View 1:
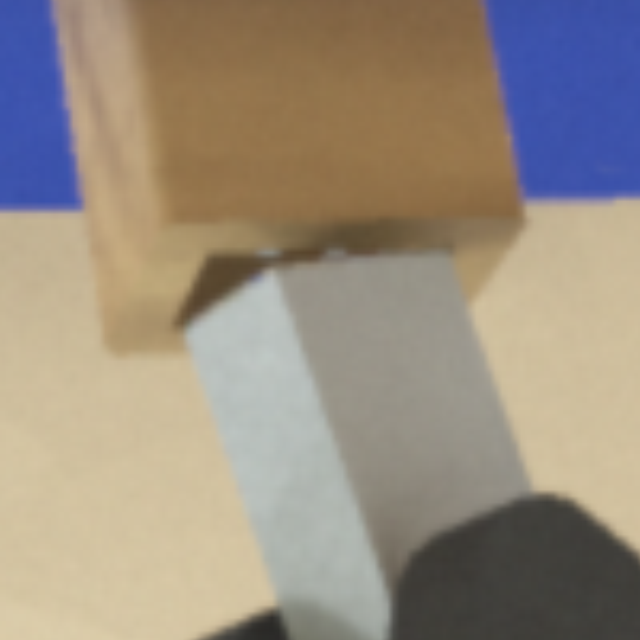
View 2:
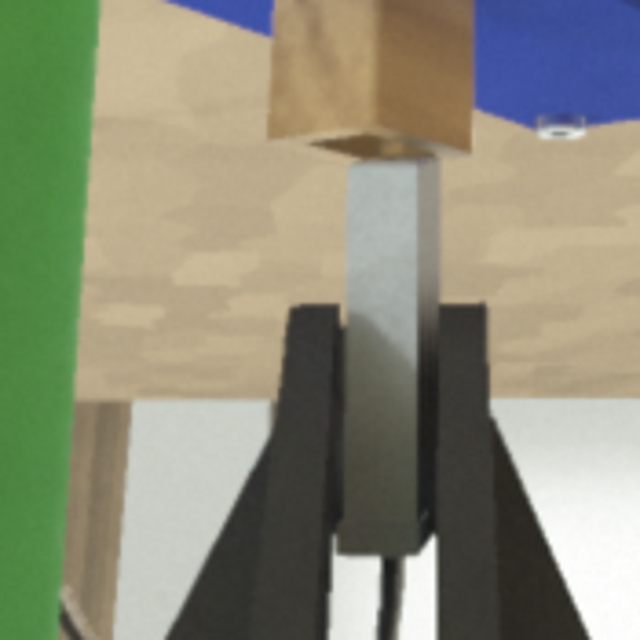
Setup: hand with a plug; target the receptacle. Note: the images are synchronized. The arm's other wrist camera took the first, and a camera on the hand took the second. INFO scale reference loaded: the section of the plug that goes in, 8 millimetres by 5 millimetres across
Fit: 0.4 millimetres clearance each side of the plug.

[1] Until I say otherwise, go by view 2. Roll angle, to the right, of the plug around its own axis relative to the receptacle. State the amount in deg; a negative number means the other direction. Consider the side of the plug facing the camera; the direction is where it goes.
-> +22
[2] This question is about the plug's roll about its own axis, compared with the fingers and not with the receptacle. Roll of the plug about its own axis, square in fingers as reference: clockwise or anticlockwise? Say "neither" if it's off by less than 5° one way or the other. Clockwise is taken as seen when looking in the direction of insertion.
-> anticlockwise
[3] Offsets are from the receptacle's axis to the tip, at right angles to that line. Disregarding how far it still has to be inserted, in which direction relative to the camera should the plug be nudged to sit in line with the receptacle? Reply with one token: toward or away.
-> away
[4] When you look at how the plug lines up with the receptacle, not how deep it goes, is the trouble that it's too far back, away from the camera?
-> No
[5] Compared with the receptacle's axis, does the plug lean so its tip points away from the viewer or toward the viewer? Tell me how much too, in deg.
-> toward, 15°
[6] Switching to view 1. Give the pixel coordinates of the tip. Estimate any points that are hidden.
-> [314, 283]
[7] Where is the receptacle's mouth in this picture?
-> [311, 288]
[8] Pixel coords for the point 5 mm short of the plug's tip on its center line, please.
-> [363, 423]
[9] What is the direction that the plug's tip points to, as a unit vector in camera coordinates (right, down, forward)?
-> [-0.32, -0.94, 0.09]
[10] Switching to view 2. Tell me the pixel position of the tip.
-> [395, 158]
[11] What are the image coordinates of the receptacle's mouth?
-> [371, 148]
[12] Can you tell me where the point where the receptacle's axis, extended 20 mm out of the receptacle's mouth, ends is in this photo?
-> [362, 443]
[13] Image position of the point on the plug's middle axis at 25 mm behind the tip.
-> [393, 527]
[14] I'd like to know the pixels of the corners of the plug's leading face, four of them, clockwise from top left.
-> [346, 162], [374, 155], [441, 154], [417, 162]
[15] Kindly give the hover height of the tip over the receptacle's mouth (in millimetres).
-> 1.2 mm
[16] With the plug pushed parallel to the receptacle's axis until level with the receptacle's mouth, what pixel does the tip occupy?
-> [395, 142]
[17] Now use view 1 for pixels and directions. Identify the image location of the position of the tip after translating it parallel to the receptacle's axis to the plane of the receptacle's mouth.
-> [308, 252]
